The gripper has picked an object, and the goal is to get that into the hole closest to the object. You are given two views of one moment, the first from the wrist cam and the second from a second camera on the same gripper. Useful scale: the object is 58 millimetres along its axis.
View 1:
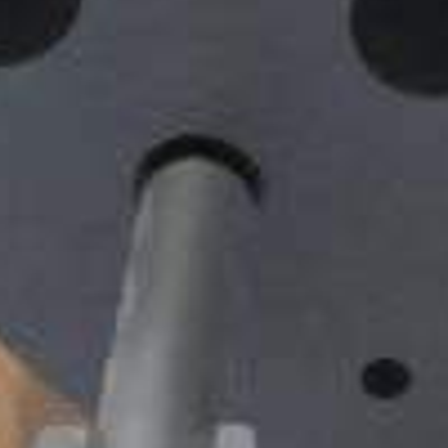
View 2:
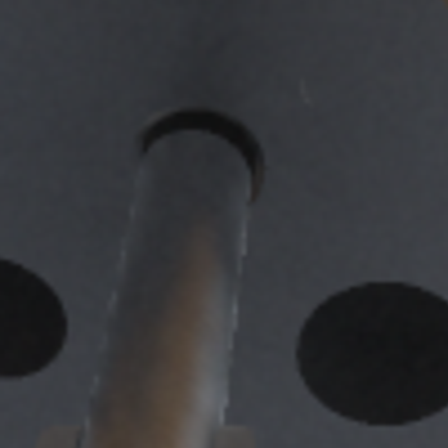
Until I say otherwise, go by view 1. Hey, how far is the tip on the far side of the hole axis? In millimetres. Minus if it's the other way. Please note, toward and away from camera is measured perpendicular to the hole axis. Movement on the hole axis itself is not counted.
0
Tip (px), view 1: (197, 208)
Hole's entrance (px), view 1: (199, 193)
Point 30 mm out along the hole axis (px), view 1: (170, 378)
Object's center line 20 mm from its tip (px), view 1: (178, 328)
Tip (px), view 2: (195, 180)
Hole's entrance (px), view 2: (197, 166)
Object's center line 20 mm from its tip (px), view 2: (175, 299)
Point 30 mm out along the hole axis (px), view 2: (167, 349)
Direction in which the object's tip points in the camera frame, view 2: [0.00, -0.68, 0.74]
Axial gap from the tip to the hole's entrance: 3 mm
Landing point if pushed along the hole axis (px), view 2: (197, 166)
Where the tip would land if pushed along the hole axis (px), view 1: (199, 193)
